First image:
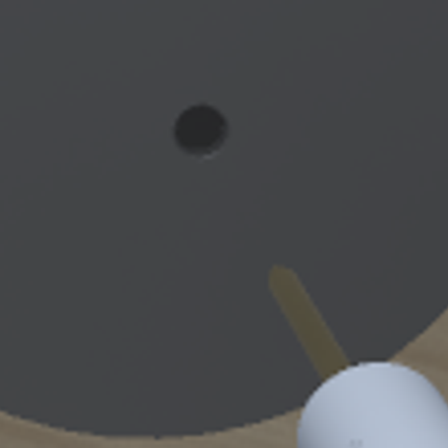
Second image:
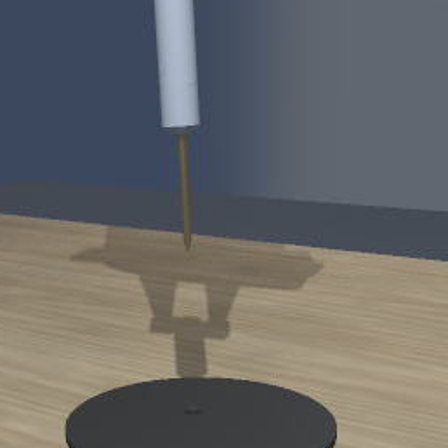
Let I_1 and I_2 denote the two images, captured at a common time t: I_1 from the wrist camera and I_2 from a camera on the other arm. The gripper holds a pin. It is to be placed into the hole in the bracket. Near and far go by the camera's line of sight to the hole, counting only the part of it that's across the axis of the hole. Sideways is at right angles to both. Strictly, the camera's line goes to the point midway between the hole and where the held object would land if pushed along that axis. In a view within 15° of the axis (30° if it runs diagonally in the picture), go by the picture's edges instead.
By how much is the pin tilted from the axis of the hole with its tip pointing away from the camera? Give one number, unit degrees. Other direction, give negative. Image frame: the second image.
-1.1

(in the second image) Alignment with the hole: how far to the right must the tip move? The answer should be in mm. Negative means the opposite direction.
1

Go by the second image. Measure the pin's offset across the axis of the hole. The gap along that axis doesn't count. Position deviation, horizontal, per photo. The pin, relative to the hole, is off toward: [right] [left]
Left

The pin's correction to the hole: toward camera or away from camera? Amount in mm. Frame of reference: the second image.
Away from camera, 2 mm.

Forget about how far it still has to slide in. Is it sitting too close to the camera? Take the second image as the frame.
Yes
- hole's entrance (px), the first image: [201, 132]
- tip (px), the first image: [274, 267]
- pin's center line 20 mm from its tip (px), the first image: [327, 357]
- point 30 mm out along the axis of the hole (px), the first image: [242, 226]
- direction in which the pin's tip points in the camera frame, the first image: [-0.09, -0.38, 0.92]
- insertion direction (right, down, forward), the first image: [-0.04, -0.38, 0.92]
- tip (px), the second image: [188, 251]
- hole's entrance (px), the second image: [192, 411]
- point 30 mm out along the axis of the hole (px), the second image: [191, 312]
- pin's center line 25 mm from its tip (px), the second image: [182, 161]
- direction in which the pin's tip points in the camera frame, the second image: [0.07, 0.97, 0.21]
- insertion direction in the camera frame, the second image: [0.03, 0.97, 0.23]
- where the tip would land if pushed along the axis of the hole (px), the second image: [190, 414]
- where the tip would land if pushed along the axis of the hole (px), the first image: [202, 109]
